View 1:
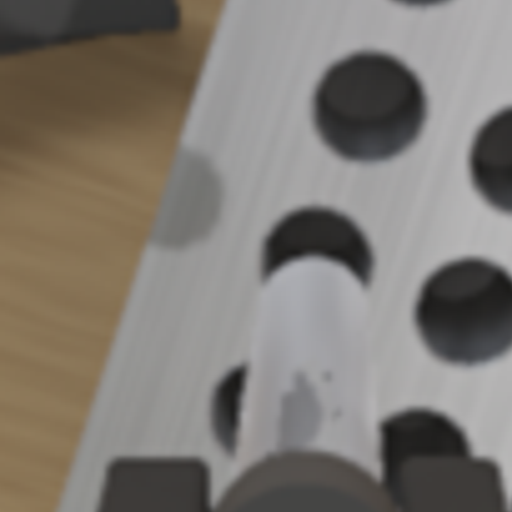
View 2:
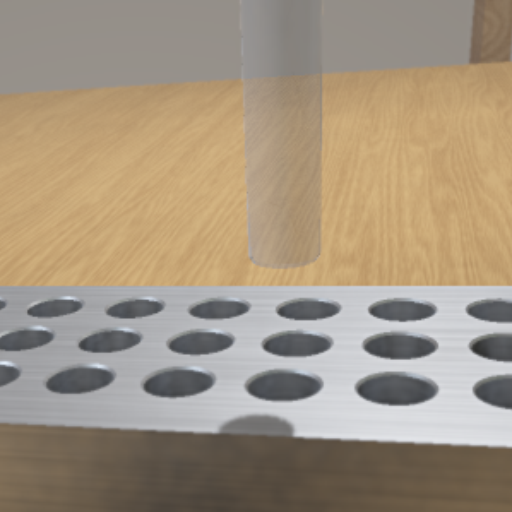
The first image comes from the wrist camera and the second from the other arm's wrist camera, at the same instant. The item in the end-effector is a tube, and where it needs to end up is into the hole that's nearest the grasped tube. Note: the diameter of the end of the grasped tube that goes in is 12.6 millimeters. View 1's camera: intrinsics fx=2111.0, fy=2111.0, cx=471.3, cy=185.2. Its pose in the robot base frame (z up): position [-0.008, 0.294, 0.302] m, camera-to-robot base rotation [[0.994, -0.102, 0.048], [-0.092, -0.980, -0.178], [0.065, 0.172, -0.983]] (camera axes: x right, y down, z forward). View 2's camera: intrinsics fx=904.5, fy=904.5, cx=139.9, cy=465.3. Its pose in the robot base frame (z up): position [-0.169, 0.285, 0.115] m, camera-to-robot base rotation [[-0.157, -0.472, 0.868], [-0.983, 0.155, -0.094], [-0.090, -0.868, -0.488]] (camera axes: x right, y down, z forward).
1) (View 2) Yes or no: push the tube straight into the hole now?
Yes. It's lined up and straight, so slide it straight in.
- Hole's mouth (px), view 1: (315, 262)
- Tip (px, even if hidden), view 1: (313, 311)
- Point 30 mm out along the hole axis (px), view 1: (314, 318)
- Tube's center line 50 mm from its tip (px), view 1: (308, 437)
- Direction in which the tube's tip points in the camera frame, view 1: [-0.07, -0.17, 0.98]
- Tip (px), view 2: (284, 258)
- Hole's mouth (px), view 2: (283, 384)
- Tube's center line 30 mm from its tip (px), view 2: (282, 76)
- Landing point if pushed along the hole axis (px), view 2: (286, 384)
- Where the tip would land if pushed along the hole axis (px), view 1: (314, 266)

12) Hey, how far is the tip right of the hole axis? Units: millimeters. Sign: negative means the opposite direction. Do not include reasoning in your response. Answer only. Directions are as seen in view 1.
-0.1
